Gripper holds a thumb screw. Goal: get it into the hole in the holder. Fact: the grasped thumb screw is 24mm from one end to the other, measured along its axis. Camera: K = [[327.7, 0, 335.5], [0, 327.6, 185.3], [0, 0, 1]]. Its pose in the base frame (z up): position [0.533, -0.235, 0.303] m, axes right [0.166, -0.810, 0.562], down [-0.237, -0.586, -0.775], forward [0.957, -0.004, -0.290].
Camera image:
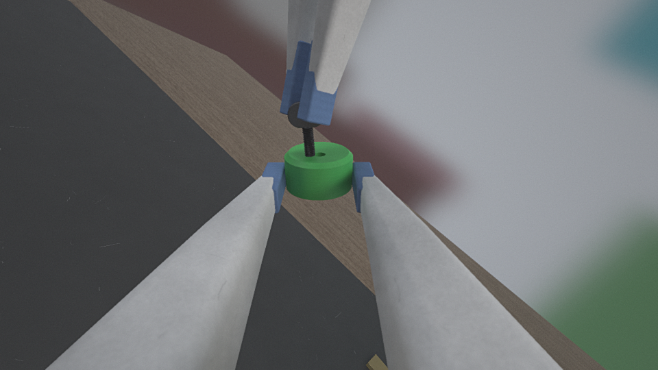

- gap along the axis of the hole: 0.6 mm
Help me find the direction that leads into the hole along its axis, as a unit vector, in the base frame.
[0.21, -0.52, -0.83]
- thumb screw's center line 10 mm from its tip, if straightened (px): [309, 134]
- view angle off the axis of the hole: 69.0°
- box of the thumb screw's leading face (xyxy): [304, 153, 315, 157]
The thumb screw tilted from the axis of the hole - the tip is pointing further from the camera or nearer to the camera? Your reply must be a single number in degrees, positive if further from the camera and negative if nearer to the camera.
-3.6
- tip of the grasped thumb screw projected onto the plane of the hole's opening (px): [310, 156]
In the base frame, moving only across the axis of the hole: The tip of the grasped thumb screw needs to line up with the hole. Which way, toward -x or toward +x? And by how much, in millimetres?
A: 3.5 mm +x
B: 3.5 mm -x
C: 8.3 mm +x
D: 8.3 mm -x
A
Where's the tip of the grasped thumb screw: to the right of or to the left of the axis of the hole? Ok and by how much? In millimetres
left, 4.5 mm
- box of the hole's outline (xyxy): [314, 152, 325, 156]
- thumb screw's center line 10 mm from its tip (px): [308, 133]
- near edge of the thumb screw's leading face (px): [310, 157]
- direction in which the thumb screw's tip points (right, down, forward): [0.06, 0.92, 0.39]
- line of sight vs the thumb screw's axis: 72.6°
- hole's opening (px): [319, 154]
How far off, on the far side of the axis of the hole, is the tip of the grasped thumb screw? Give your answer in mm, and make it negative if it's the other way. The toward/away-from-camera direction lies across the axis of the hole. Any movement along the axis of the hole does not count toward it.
-2.6
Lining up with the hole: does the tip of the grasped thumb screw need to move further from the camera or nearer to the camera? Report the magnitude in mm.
further, 2.6 mm
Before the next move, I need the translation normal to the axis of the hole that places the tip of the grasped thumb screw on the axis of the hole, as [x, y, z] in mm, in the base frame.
[3.5, -2.7, 2.6]
